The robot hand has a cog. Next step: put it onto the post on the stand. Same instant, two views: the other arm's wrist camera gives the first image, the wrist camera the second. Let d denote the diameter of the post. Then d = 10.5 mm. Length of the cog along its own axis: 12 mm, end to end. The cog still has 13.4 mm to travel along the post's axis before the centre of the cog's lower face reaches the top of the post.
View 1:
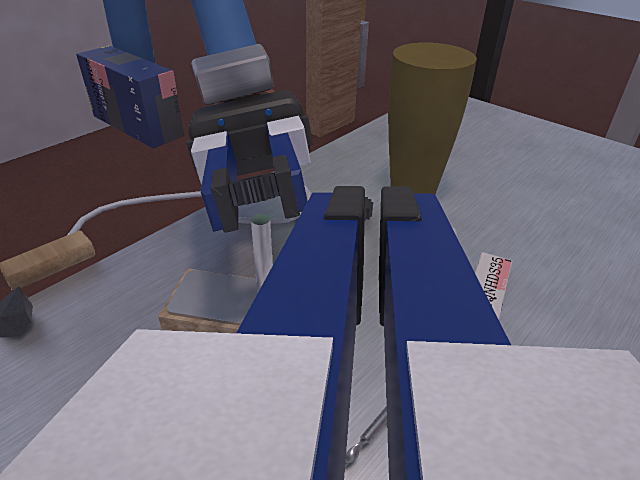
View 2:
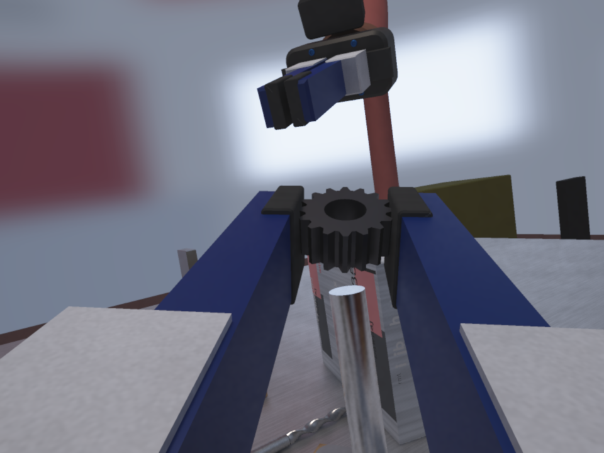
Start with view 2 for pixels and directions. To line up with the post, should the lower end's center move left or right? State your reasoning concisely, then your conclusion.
Lower end at [344, 244], post at [346, 290]
Gap along the axis ≈ 13.4 mm
Pushed straight on, it lands at [350, 289]
Its miss has a component of 4.2 px right
Scale that way ≈ 3.44 px/mm
Offset = 4.2 / 3.44 = 1.2 mm
Final answer: left
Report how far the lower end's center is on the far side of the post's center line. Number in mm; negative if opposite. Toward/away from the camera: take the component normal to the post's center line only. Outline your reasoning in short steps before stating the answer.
View 2: lower end at [344, 244], post at [346, 290]
View 1: lower end at [256, 199], post at [260, 219]
Let g be the gap along the axis, d the offset away from view 2's camera, and s the offset to the right in view 2
s ≈ 1.2 mm
In view 2 it looks 13.2 mm out along the axis: 0.97 g + 0.24 d = 13.2
In view 1 it looks 10.4 mm out along the axis: 0.81 g - 0.58 d - 0.04 s = 10.4
Solving: g = 13.4 mm, d = 0.7 mm
Final answer: 0.7
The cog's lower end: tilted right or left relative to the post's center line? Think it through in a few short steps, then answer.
Lower end at [344, 244]
10 mm back along its center line: [345, 214]
If it were straight, that would be at [339, 210]
The difference has a component of 4.6 px right
At about 3.56 px/mm, that's 4.6 / 3.56 = 1.3 mm
Its back end leans asin(1.3 / 10) = 7° that way, so its lower end points left
Final answer: left
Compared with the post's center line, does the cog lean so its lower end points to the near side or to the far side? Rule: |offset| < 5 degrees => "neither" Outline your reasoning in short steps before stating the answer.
If it were straight, the cog would be seen about 82° from end-on
It's seen about 55° from end-on
Its back end leans 82 - 55 = 27° to the near side, so its lower end points to the far side
Final answer: far side
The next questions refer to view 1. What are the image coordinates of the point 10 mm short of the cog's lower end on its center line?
[252, 181]
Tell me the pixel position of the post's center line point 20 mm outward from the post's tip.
[258, 188]
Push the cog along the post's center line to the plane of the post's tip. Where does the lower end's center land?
[258, 220]
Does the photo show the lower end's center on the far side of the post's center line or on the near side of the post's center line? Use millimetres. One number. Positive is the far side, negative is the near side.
-0.9
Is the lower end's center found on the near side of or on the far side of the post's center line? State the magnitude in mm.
0.9 mm to the near side
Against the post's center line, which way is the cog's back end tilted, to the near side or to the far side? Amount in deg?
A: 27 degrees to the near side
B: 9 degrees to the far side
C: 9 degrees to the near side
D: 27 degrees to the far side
D
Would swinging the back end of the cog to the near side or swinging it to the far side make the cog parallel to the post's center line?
near side
